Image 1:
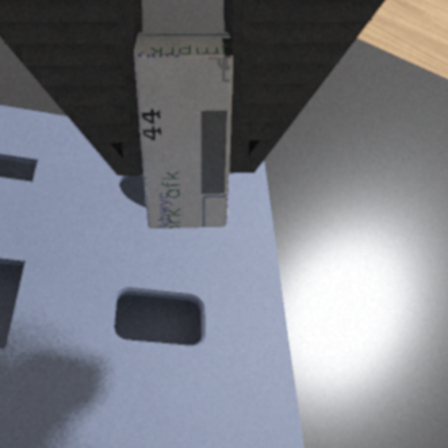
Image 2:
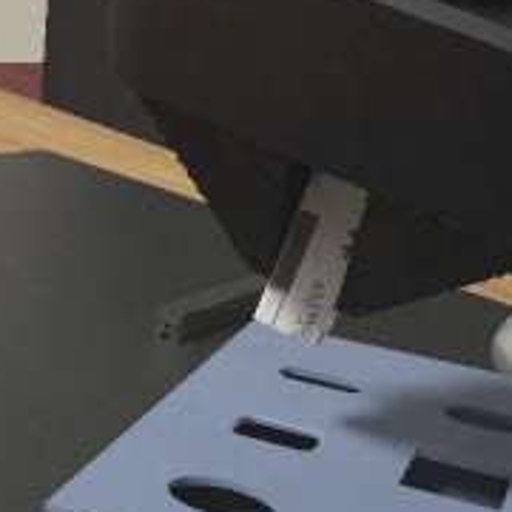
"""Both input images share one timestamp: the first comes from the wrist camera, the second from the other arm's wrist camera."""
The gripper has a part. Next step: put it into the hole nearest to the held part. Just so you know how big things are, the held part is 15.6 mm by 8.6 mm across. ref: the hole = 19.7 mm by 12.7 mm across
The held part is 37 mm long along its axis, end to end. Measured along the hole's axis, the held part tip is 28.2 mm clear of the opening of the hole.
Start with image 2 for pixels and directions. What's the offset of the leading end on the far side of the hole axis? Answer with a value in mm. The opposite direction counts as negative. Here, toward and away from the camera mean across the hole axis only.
-5.6
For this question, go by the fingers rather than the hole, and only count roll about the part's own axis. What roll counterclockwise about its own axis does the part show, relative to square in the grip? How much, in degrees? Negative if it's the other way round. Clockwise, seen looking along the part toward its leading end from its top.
0
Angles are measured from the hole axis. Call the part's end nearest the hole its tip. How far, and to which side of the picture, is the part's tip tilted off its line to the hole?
12° to the left
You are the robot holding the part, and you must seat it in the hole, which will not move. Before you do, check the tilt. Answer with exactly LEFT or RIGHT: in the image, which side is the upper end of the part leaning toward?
RIGHT
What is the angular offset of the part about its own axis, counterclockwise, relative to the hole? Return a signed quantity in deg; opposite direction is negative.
0
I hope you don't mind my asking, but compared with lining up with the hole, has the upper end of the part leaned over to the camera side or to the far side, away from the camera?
Camera side
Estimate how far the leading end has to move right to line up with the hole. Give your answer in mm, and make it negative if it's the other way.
1.3
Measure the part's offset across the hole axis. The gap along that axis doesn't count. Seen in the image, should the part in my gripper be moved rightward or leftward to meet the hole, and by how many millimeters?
Rightward, 1.3 mm
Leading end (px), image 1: x=187, y=213
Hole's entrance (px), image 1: x=159, y=316
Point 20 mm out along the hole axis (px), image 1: x=178, y=261
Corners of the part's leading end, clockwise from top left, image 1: x=148, y=200, x=225, y=198, x=227, y=227, x=147, y=229
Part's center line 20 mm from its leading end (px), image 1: x=185, y=131
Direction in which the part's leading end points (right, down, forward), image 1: [-0.04, 0.78, 0.62]
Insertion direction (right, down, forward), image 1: [-0.27, 0.71, 0.65]
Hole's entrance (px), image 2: x=277, y=432
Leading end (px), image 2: x=290, y=326
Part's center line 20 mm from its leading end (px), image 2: x=324, y=246
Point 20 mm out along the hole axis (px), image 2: x=291, y=353
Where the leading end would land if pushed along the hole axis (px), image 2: x=270, y=440
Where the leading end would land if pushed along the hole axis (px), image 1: x=160, y=294
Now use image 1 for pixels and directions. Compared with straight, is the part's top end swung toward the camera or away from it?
The top end is swung away from the camera.
